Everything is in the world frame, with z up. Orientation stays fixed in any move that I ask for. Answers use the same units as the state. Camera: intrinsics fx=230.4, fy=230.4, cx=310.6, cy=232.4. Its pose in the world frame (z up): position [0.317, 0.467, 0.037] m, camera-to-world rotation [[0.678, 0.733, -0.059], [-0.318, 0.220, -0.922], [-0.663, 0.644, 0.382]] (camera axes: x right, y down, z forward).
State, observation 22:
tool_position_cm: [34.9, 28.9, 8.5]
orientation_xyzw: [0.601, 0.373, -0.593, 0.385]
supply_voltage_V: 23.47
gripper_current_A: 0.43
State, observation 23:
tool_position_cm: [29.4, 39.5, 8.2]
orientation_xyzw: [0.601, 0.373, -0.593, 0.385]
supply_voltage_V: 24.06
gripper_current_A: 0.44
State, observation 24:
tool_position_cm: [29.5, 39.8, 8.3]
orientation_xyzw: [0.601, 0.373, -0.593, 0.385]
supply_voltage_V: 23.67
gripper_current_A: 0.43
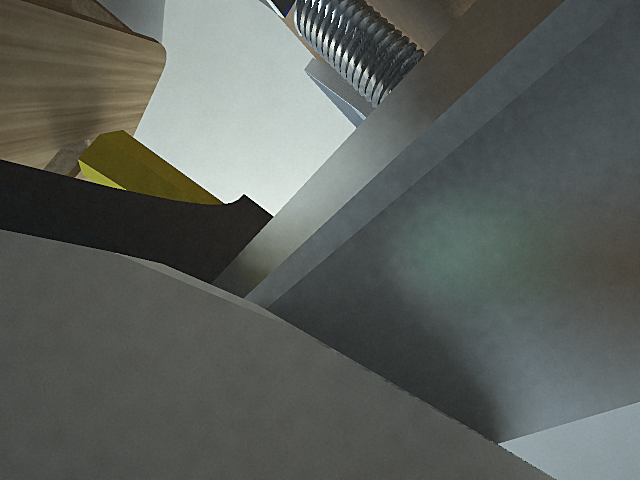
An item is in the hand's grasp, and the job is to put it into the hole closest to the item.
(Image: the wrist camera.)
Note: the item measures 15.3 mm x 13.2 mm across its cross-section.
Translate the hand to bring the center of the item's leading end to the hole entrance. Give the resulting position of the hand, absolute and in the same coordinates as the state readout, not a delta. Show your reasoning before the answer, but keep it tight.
Now at [29.5, 39.8, 8.3]
Move by [-0.5, 0.3, 0.8]
x: 29.5 - 0.5 = 29.0
y: 39.8 + 0.3 = 40.1
z: 8.3 + 0.8 = 9.1
Answer: [29.0, 40.1, 9.1]
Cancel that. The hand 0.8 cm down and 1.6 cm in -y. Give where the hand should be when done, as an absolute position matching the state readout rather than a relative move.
[29.5, 38.2, 7.5]
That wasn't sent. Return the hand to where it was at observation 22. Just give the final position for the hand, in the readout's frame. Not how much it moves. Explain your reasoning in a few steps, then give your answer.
Now at [29.5, 39.8, 8.3]
Move by [5.4, -10.9, 0.2]
x: 29.5 + 5.4 = 34.9
y: 39.8 - 10.9 = 28.9
z: 8.3 + 0.2 = 8.5
Answer: [34.9, 28.9, 8.5]
